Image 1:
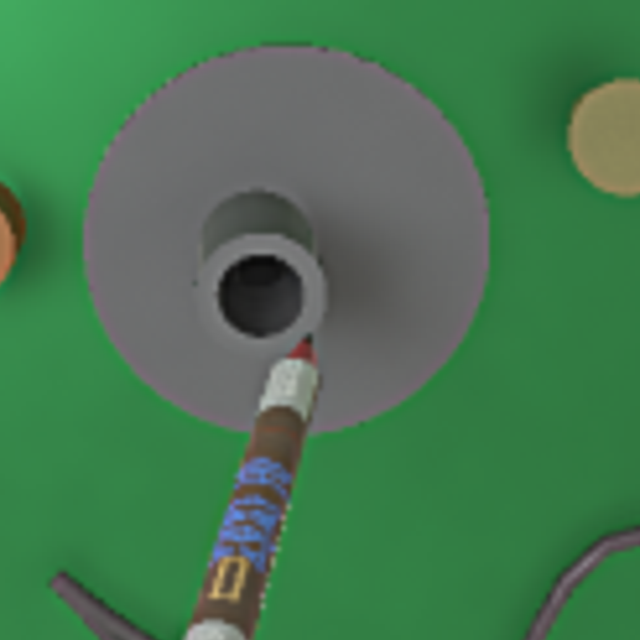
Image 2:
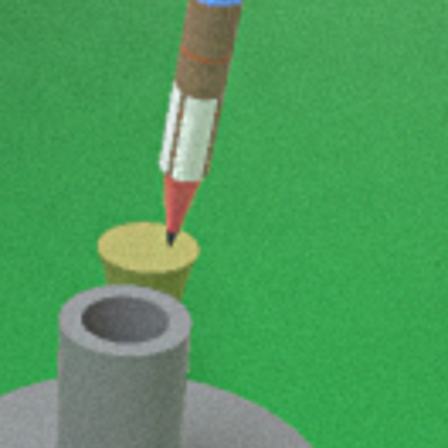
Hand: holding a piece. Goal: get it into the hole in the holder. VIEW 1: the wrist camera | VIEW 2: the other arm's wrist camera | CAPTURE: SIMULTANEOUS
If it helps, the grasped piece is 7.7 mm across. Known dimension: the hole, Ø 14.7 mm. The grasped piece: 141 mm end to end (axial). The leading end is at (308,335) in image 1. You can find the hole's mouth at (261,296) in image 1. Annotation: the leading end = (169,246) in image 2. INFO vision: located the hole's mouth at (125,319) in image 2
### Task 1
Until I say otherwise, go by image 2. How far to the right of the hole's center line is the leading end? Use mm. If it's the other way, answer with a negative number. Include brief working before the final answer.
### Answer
Leading end at (169,246), hole at (125,319)
Gap along the axis ≈ 11.1 mm
Pushed straight in, it lands at (165,304)
Its miss has a component of 39.4 px to the right
Scale that way ≈ 6.01 px/mm
Offset = 39.4 / 6.01 = 6.6 mm
So: 6.6
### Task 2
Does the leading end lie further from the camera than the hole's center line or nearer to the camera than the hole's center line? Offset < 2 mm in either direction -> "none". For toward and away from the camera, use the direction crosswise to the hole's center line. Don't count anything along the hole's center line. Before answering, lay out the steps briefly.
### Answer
Image 2: leading end at (169,246), hole at (125,319)
Image 1: leading end at (308,335), hole at (261,296)
Let g be the gap along the axis, d the offset away from image 2's camera, and s the offset to the right in image 2
s ≈ 6.6 mm
In image 2 it looks 12.2 mm out along the axis: 0.85 g + 0.53 d - 0.01 s = 12.2
In image 1 it looks 7.1 mm across the axis (right is positive): 0.95 d + 0.31 s = 7.1
Solving: g = 11.1 mm, d = 5.3 mm
So: Further
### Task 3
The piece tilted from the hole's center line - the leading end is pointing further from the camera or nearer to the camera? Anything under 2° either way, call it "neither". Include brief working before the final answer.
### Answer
If it were straight, the piece would be seen about 61° from end-on
It's seen about 49° from end-on
Its rear end leans 61 - 49 = 12° nearer to the camera, so its leading end points further from the camera
So: Further
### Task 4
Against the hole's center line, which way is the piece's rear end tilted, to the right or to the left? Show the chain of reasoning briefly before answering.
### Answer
Leading end at (169,246)
30 mm back along its center line: (197,100)
If it were straight, that would be at (181,77)
The difference has a component of 16.5 px to the right
At about 6.6 px/mm, that's 16.5 / 6.6 = 2.5 mm
Its rear end leans asin(2.5 / 30) = 5° that way, so its leading end points to the left
So: Right
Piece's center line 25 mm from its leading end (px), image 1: (288,404)
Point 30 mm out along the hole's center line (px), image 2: (133,154)
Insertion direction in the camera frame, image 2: [-0.05, 0.75, 0.66]
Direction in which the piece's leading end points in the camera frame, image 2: [-0.12, 0.59, 0.80]
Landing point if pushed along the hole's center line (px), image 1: (305,318)
